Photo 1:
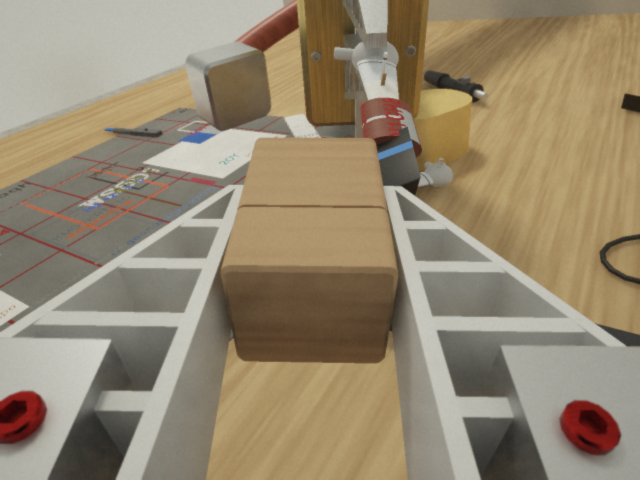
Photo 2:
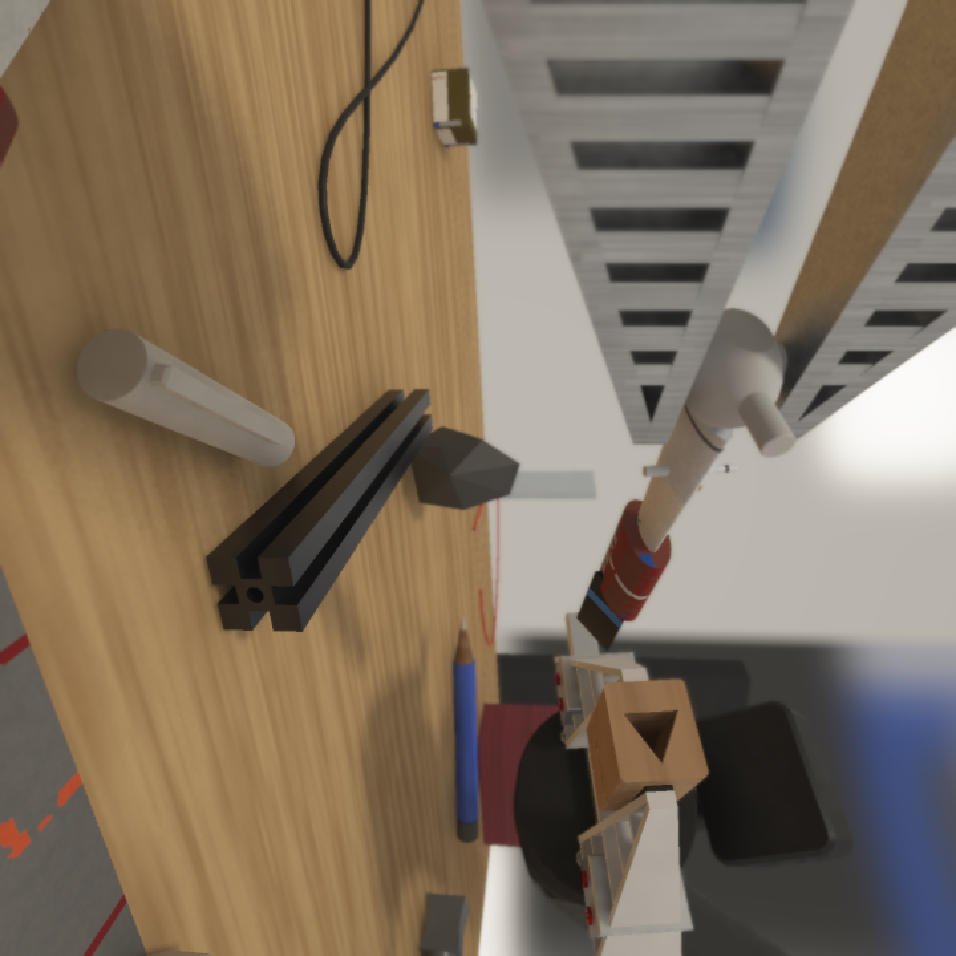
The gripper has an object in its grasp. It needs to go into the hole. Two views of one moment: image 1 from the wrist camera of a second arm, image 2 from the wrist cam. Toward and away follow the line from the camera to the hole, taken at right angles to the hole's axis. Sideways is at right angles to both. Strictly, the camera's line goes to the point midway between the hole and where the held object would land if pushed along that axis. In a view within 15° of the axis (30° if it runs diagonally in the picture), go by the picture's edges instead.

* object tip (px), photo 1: [402, 195]
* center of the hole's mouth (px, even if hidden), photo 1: [315, 184]
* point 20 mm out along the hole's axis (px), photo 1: [317, 135]
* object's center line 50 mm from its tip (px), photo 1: [382, 94]
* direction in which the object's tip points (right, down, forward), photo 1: [-0.02, 0.68, -0.73]
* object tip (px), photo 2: [600, 628]
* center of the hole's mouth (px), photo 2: [654, 728]
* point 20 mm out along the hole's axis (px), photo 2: [675, 698]
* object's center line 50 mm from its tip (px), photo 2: [662, 499]
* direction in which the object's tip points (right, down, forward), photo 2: [-0.06, 0.63, 0.77]
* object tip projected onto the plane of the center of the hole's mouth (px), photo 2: [593, 648]
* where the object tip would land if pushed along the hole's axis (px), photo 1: [410, 229]

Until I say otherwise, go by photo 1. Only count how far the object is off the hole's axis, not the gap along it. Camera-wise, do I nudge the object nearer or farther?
nearer

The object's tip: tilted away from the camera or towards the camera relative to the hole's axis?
away

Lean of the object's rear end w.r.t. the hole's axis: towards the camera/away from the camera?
towards

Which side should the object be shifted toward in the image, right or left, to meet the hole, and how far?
Left, 17.4 mm

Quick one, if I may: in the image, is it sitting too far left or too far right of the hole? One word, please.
right

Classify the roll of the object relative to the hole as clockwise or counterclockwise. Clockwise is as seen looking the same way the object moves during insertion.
counterclockwise
